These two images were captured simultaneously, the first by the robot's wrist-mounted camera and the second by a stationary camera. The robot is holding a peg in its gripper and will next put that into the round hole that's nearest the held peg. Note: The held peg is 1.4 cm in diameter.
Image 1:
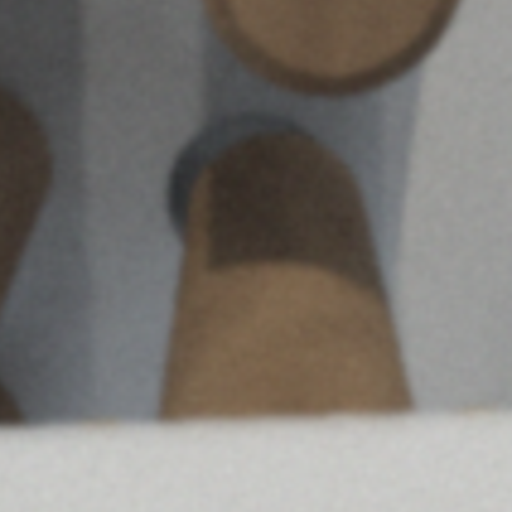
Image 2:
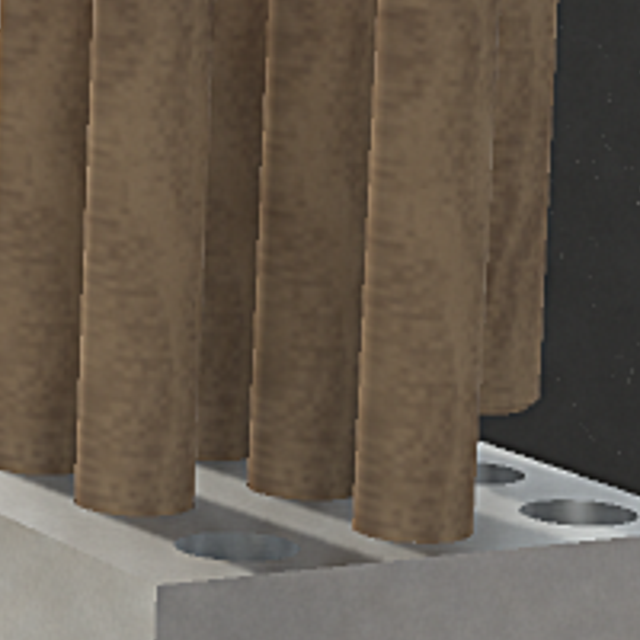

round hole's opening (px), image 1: [252, 198]
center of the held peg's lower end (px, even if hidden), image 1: [277, 218]
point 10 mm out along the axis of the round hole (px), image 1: [255, 220]
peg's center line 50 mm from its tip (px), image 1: [284, 388]
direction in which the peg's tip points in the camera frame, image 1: [0.01, -0.33, 0.94]
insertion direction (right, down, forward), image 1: [-0.02, -0.31, 0.95]
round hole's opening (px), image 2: [467, 473]
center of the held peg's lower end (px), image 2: [482, 404]
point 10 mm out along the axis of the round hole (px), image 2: [471, 394]
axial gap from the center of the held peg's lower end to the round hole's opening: 0.0086 m
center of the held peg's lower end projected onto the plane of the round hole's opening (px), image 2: [478, 471]
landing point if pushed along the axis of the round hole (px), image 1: [273, 199]
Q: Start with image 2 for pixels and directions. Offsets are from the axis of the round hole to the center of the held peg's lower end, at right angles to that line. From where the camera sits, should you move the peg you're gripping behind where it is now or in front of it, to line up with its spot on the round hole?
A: In front
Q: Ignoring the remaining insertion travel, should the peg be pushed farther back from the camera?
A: No.
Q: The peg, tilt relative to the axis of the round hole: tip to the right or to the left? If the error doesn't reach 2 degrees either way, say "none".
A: none
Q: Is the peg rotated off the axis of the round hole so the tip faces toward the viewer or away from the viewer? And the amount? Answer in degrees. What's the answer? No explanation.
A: away, 1 degree
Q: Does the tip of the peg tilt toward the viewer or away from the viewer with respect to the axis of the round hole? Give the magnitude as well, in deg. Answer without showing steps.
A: away, 1 degree
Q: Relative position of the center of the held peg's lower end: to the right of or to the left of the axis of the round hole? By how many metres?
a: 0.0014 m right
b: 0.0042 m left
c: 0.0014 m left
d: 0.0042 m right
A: a
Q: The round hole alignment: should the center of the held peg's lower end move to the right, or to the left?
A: left
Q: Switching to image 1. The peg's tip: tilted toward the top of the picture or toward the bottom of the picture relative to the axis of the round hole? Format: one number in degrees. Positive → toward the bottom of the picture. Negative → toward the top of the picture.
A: -1
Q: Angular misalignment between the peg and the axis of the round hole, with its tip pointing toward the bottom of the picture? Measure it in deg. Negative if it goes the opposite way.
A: -1
